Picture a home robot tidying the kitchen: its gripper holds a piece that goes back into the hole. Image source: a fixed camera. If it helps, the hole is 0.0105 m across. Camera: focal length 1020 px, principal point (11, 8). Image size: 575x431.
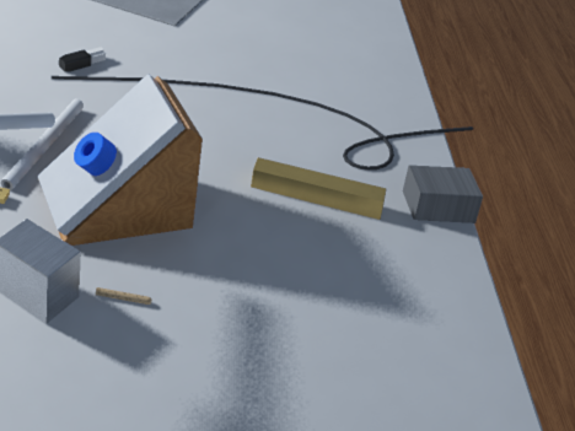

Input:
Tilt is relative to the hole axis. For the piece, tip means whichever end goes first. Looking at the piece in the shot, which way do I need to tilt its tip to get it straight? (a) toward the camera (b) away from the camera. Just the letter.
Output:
a
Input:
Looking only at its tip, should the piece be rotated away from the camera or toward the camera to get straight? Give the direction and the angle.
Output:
Toward the camera, 19°
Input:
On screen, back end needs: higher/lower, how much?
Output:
Higher, 27°
